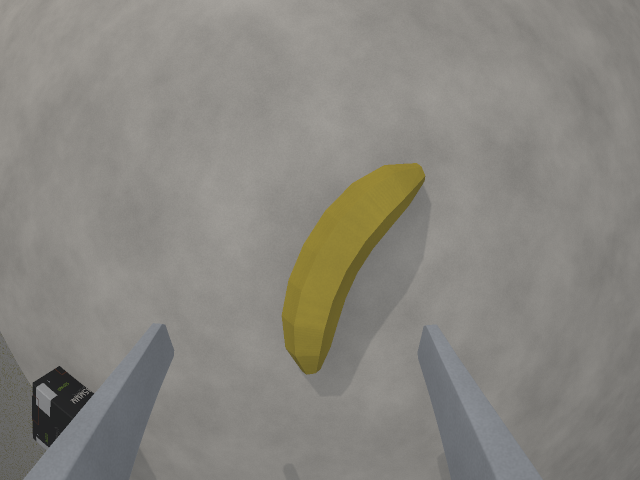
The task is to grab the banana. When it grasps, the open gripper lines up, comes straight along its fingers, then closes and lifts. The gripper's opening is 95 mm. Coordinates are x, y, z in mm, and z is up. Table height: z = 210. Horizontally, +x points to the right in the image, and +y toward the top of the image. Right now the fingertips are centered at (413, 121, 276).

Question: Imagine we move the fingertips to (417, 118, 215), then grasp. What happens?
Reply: It's held firmly, and lifts cleanly.

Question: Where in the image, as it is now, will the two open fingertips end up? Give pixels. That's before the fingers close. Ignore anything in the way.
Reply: (222, 304) and (392, 303)

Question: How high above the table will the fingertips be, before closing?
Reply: 5 mm

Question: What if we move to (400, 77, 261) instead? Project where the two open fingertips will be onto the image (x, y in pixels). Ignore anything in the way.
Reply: (171, 408) and (371, 417)

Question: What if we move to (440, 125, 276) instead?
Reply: (235, 334) and (484, 325)

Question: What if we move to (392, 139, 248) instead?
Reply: (152, 277) and (356, 279)

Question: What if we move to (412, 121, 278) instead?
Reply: (165, 339) and (420, 341)
